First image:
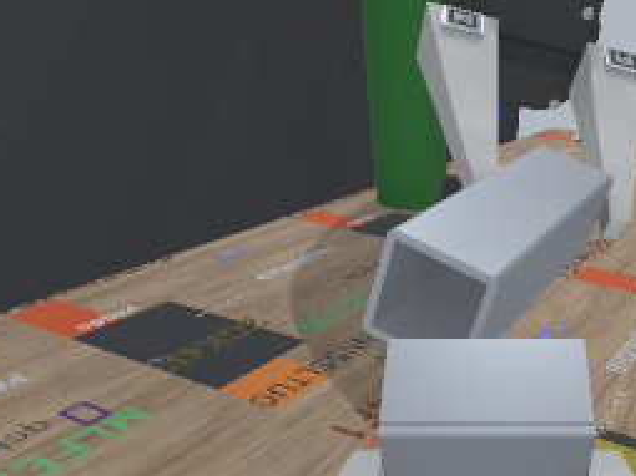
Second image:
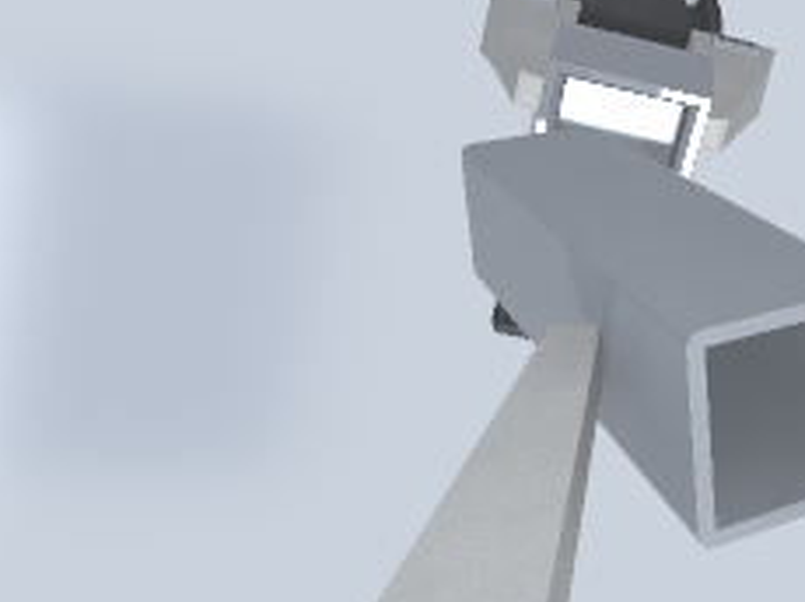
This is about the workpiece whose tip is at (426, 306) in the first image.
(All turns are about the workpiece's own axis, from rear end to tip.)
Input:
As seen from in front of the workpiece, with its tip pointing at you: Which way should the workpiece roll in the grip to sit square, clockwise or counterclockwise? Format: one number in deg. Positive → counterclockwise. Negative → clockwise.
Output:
4
